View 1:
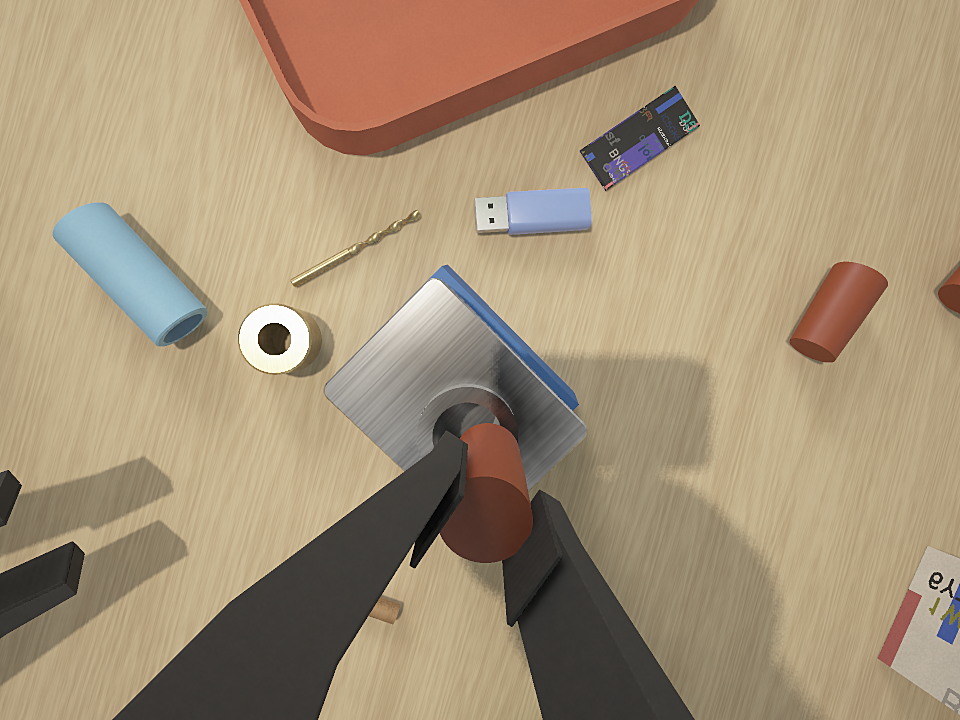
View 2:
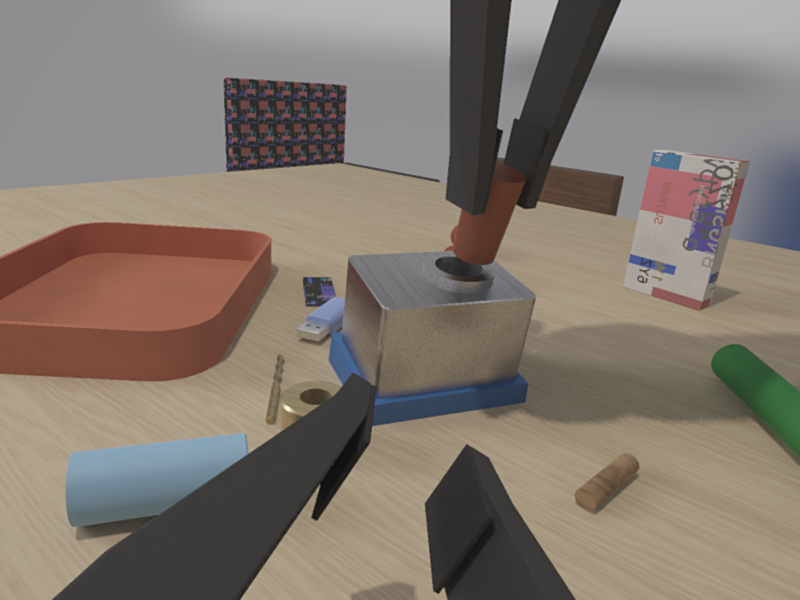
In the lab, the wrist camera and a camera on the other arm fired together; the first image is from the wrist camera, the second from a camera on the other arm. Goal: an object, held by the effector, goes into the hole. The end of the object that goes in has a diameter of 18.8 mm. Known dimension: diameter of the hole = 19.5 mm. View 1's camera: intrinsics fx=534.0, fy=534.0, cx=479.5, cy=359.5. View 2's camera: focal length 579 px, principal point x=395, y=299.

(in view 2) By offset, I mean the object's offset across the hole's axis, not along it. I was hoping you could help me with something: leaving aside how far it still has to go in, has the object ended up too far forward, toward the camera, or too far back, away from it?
back
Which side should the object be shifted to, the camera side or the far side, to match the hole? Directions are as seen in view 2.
The camera side, 4.5 mm.
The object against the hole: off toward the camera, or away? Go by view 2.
away
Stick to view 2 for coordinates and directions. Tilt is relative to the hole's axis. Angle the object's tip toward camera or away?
toward
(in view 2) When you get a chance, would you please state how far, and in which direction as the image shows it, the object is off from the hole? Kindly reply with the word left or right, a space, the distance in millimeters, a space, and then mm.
right 4.5 mm
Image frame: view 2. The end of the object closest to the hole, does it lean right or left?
It leans left.
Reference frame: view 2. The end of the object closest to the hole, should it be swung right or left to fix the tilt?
It should be swung right.
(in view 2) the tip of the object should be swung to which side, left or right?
right
